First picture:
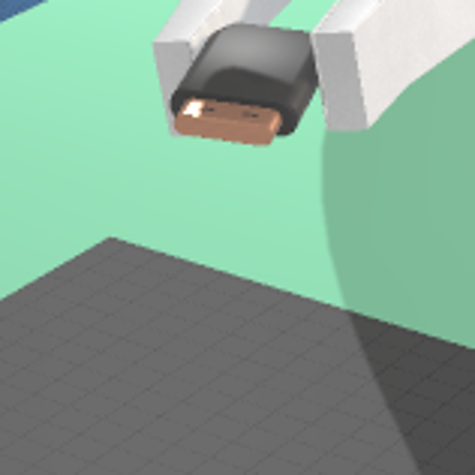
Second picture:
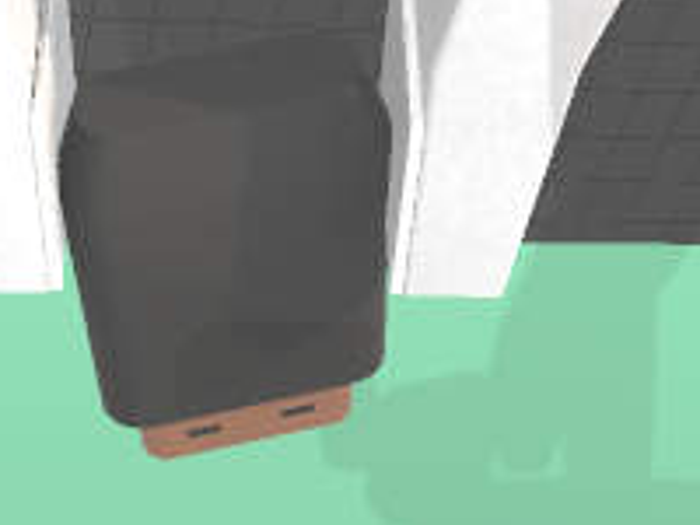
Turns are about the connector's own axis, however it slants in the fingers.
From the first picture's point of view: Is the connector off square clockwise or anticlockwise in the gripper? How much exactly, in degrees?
clockwise, 13 deg

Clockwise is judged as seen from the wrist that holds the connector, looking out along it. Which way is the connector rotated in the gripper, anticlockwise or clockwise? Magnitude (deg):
anticlockwise, 13 deg

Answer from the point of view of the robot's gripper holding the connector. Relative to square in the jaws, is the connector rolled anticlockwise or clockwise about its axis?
anticlockwise

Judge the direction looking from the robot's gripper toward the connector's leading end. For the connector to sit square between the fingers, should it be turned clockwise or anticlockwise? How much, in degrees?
clockwise, 13 deg
